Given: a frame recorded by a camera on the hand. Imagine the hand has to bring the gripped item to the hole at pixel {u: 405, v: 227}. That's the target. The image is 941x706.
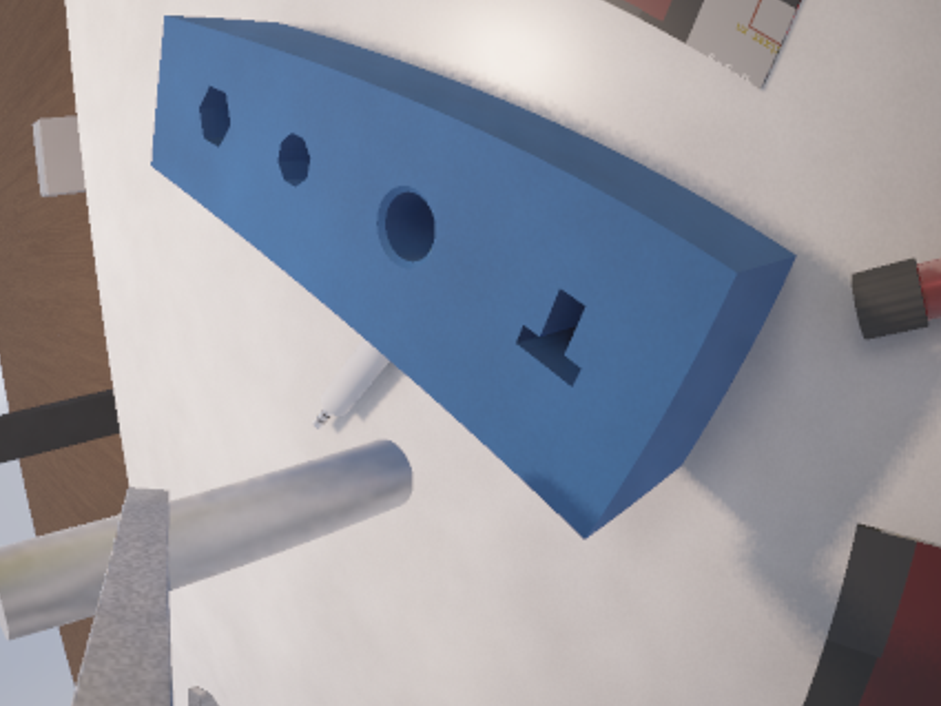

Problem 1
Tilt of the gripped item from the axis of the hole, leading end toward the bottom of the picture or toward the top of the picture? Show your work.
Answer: Leading end at (388, 473)
50 mm back along its center line: (82, 571)
If it were straight, that would be at (82, 581)
The difference has a component of 11.8 px toward the top of the picture
At about 7.89 px/mm, that's 11.8 / 7.89 = 1.5 mm
Its back end leans asin(1.5 / 50) = 2° that way, so its leading end points toward the bottom of the picture
Answer: down
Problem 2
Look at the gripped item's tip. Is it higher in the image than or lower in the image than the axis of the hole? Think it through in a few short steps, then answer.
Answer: Leading end at (388, 473), hole at (405, 227)
Gap along the axis ≈ 20.5 mm
Pushed straight in, it lands at (471, 439)
Its miss has a component of 224.0 px toward the bottom of the picture
Scale that way ≈ 5.71 px/mm
Offset = 224.0 / 5.71 = 39.2 mm
Answer: lower
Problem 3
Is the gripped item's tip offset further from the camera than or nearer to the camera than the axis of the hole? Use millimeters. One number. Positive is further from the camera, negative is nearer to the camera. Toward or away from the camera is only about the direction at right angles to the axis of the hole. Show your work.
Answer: Leading end at (388, 473), hole at (405, 227)
Gap along the axis ≈ 20.5 mm
Pushed straight in, it lands at (471, 439)
Its miss has a component of 15.3 px nearer to the camera
Scale that way ≈ 4.06 px/mm
Offset = 15.3 / 4.06 = 3.8 mm
Answer: -3.8
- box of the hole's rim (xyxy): [381, 192, 431, 262]
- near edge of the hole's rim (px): (429, 216)
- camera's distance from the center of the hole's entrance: 12.2 cm
